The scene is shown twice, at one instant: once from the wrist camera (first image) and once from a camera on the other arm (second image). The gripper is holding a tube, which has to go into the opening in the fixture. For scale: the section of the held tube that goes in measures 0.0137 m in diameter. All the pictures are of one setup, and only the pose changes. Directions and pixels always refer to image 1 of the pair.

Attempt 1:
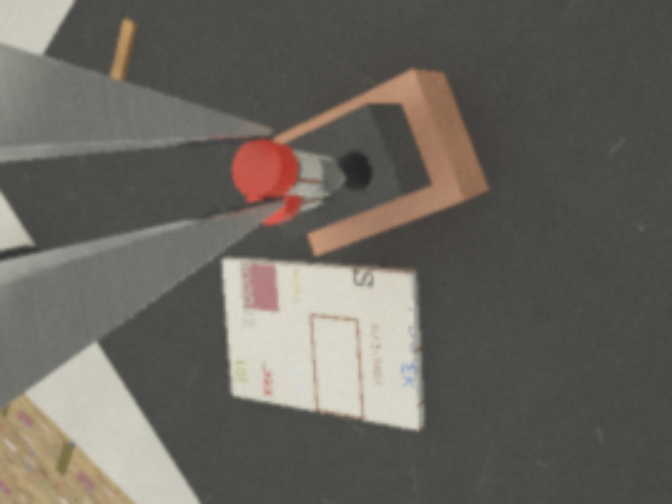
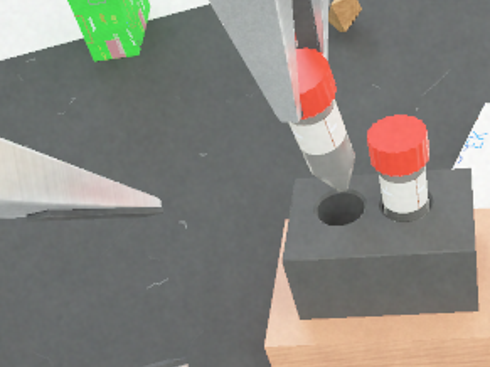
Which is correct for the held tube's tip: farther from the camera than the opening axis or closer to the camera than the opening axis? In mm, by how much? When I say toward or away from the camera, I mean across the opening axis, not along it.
Farther, 1.6 mm
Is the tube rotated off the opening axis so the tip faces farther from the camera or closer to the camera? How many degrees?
Farther, 4°
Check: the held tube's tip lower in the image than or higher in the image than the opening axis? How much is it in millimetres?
Lower, 1.6 mm
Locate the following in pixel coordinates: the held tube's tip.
(341, 178)

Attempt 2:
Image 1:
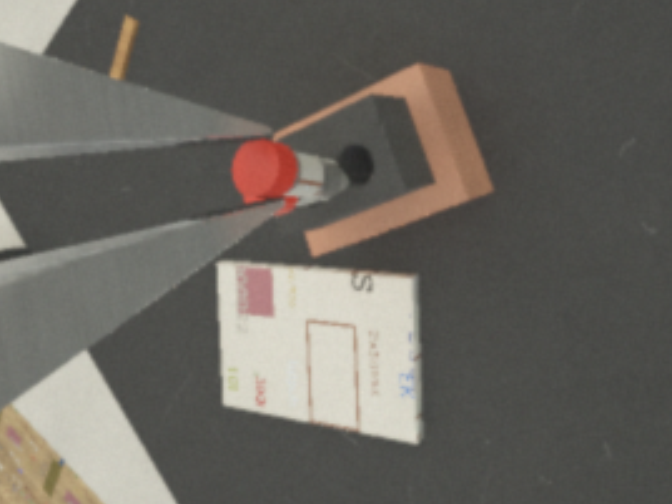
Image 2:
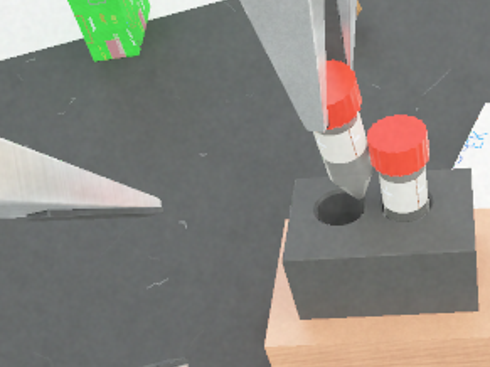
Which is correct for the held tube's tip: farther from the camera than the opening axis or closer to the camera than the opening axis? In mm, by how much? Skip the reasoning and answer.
Farther, 4.5 mm
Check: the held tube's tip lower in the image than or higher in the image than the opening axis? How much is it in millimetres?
Lower, 5.7 mm
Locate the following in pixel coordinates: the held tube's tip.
(345, 182)

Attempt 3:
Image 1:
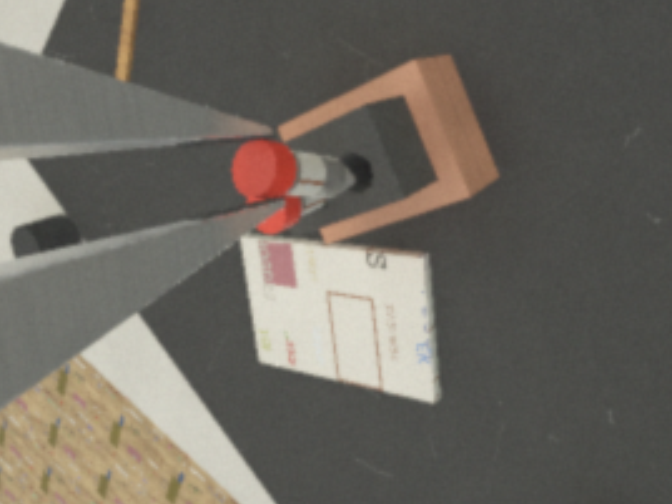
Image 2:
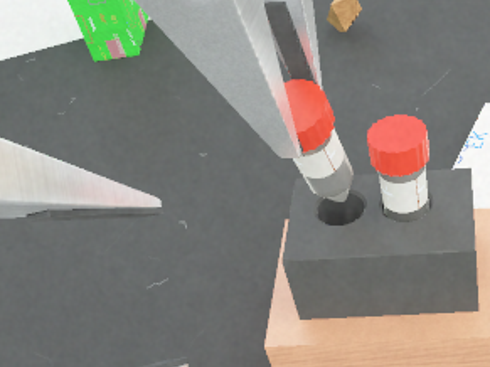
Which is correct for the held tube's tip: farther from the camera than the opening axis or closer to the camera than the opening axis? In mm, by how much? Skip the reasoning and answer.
Farther, 0.7 mm
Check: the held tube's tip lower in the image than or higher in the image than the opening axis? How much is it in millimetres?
Lower, 1.6 mm
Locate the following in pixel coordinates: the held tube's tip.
(351, 180)
